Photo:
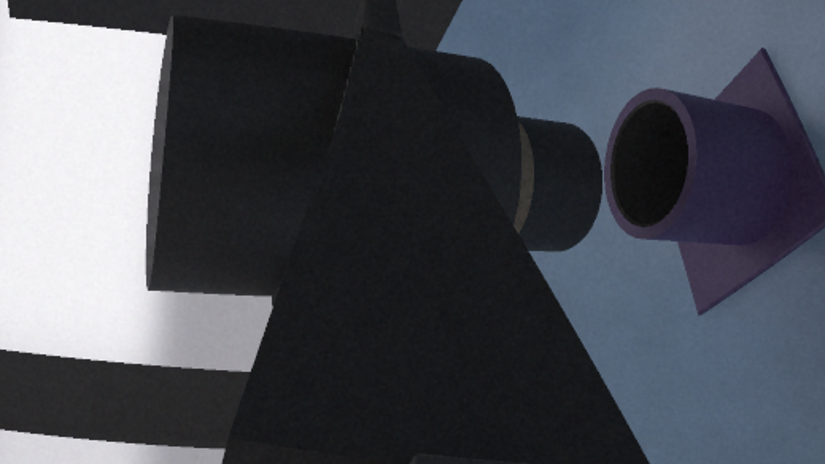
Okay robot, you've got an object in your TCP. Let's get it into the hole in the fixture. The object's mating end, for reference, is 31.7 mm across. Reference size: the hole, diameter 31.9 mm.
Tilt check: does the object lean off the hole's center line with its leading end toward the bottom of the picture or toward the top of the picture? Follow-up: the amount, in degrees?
Up, 0.9 degrees
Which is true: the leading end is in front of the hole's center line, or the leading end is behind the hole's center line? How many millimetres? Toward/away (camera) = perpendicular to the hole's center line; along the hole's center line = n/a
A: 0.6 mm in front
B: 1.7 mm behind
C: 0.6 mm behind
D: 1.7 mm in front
B
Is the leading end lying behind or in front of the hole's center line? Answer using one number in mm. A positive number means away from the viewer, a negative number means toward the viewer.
1.7
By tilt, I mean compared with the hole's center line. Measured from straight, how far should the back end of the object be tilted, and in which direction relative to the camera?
3.9°, away from the camera
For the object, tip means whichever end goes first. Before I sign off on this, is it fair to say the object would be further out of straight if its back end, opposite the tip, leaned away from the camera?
No
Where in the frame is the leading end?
(565, 187)
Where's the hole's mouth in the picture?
(646, 163)
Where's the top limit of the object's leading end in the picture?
(571, 127)
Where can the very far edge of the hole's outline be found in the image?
(612, 160)
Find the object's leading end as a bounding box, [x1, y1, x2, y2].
[532, 127, 602, 248]
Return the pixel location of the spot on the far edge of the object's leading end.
(532, 182)
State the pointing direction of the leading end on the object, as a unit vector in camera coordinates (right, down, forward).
[0.94, 0.09, 0.32]
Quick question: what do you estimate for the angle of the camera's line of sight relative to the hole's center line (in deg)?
52.2 degrees
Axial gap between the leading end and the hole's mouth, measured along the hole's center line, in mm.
23.4 mm
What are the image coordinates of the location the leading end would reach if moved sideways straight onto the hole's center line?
(572, 153)
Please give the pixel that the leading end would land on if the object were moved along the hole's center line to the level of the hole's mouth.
(639, 195)
